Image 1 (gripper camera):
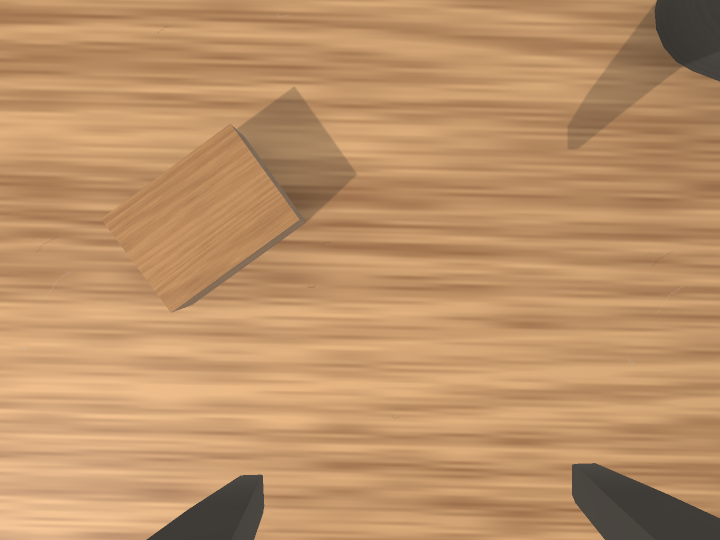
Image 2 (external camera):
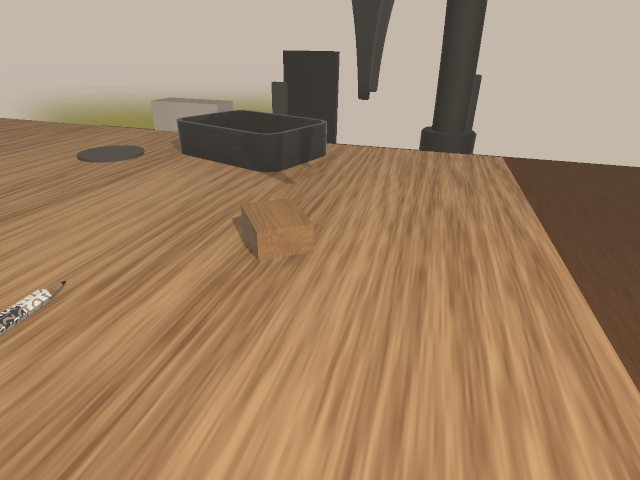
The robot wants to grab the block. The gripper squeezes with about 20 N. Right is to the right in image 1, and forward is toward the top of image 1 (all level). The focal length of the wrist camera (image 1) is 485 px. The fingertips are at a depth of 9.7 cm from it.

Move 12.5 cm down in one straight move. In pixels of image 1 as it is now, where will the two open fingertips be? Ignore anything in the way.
[317, 351] and [452, 346]

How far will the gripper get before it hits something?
About 10.7 cm

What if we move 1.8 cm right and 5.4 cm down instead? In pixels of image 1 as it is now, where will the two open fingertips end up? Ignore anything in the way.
[356, 401] and [554, 395]

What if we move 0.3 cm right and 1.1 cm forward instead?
[276, 438] and [587, 428]

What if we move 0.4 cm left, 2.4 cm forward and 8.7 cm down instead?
[298, 311] and [462, 306]

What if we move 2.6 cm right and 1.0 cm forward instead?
[394, 443] and [704, 432]

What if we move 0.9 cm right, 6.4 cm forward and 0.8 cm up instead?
[302, 159] and [652, 147]
